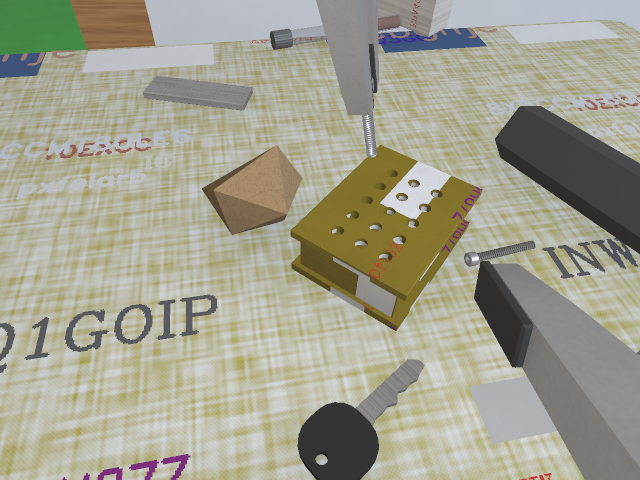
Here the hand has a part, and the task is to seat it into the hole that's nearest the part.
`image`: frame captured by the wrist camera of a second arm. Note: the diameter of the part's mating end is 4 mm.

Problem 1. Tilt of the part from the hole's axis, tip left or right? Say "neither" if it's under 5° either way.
Right
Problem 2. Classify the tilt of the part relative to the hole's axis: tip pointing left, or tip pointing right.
Right
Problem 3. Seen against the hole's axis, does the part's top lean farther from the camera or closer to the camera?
Closer
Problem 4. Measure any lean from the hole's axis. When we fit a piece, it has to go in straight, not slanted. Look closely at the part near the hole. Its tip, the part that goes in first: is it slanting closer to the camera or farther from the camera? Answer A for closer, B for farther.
B
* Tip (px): (371, 154)
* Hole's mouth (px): (366, 200)
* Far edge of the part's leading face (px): (372, 150)
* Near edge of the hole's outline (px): (366, 204)
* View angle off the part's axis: 44°
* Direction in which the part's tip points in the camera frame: [0.17, 0.55, 0.81]
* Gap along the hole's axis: 23.8 mm
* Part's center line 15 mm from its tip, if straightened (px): (376, 120)
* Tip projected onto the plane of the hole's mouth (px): (365, 199)
